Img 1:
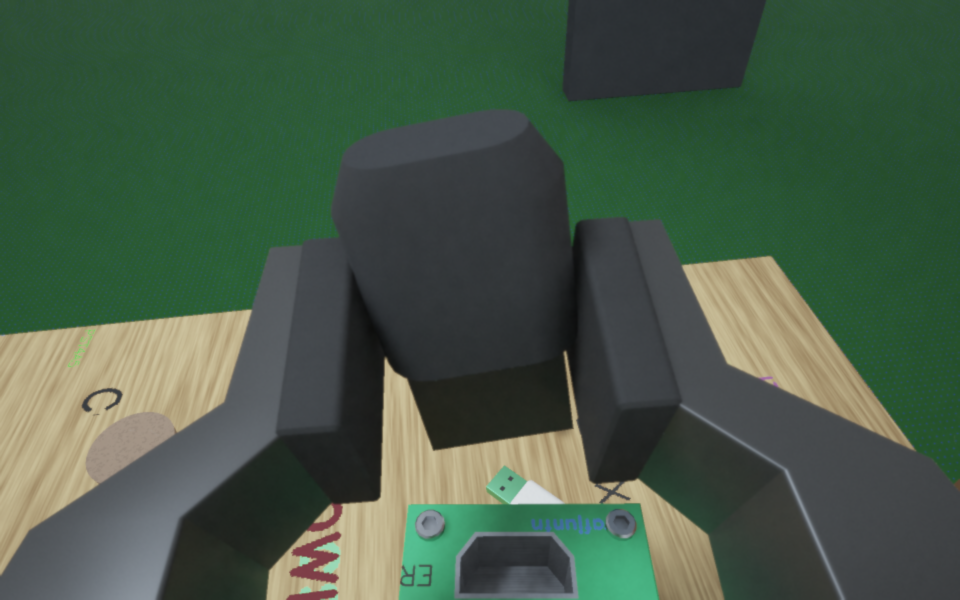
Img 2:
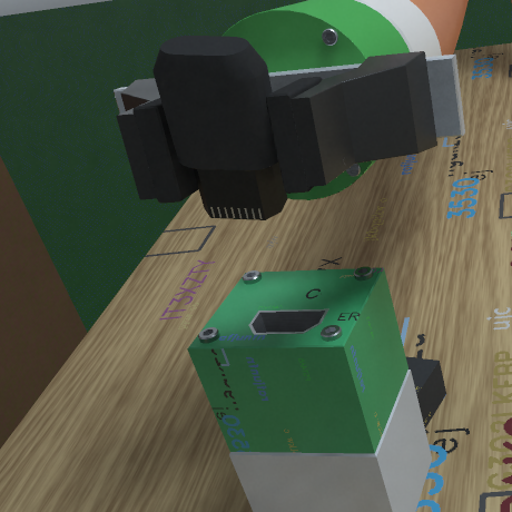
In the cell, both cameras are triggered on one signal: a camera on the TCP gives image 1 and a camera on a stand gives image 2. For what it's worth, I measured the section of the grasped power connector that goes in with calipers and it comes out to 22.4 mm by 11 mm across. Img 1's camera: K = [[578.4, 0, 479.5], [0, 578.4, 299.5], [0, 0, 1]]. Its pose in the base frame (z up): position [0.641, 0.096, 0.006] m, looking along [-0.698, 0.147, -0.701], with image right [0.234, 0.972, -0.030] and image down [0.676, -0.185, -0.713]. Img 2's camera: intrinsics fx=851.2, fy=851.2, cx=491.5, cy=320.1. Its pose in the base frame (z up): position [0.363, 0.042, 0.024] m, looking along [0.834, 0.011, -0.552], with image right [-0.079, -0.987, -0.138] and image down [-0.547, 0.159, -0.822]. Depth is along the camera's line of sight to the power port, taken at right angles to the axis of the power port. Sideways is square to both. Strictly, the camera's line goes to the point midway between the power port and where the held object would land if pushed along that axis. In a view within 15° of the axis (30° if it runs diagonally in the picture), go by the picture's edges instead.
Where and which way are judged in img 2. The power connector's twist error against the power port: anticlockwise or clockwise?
The twist error is anticlockwise.
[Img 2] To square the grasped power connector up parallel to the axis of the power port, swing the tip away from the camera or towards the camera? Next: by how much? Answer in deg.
towards, 10°
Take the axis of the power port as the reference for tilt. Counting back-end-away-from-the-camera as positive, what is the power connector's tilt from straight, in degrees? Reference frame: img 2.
-10 degrees
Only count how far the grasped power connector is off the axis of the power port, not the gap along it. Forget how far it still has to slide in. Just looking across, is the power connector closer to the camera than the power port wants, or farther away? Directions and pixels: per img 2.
closer
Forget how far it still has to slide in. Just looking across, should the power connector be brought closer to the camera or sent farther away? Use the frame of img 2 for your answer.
farther away
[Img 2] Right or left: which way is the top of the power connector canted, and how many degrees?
Right, 4 degrees
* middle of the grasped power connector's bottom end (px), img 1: [500, 414]
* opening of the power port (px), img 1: [515, 563]
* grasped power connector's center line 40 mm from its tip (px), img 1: [449, 200]
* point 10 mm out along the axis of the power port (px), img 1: [515, 543]
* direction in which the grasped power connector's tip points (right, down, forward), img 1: [0.18, 0.78, 0.61]
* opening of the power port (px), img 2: [286, 321]
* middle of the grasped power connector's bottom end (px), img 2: [244, 208]
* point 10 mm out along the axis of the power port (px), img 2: [277, 295]
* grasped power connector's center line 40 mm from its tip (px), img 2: [212, 76]
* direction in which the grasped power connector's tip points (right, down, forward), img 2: [0.01, 0.75, 0.66]
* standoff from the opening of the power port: 44.1 mm
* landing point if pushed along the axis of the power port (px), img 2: [286, 334]
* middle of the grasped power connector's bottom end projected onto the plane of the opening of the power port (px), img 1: [501, 530]
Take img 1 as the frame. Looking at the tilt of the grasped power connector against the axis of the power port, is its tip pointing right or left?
right
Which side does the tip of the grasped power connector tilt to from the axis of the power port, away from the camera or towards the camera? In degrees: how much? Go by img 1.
towards, 6°
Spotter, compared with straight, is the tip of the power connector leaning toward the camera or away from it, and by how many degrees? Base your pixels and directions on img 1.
Toward the camera, 6°
